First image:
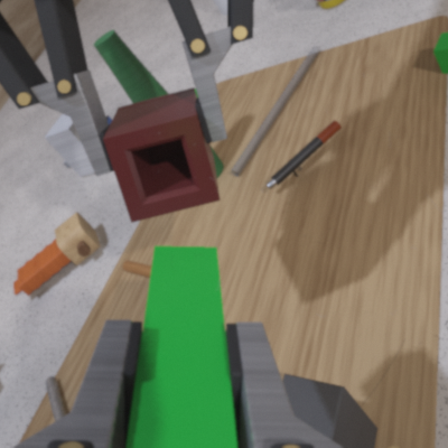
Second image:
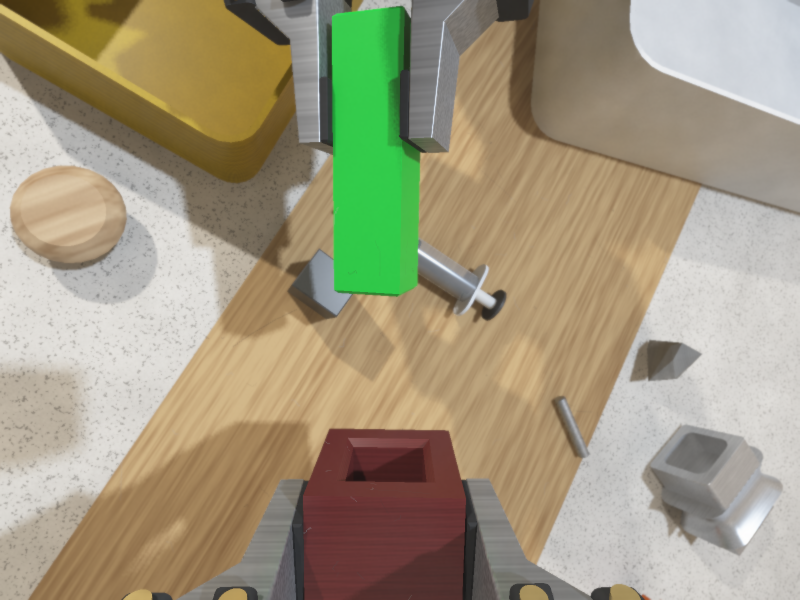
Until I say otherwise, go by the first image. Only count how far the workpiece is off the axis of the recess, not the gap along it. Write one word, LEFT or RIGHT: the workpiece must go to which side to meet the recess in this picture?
LEFT
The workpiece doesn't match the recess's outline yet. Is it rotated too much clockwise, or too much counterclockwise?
It's rotated too much clockwise.
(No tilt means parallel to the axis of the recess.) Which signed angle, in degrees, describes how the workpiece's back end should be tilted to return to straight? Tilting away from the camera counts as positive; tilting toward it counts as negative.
+2°
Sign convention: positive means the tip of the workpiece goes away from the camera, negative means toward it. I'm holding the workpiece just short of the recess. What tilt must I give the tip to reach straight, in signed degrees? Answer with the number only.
-2
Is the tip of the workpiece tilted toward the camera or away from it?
away
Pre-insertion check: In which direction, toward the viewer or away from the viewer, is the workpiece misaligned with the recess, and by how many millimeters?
Away from the viewer, 14.7 mm
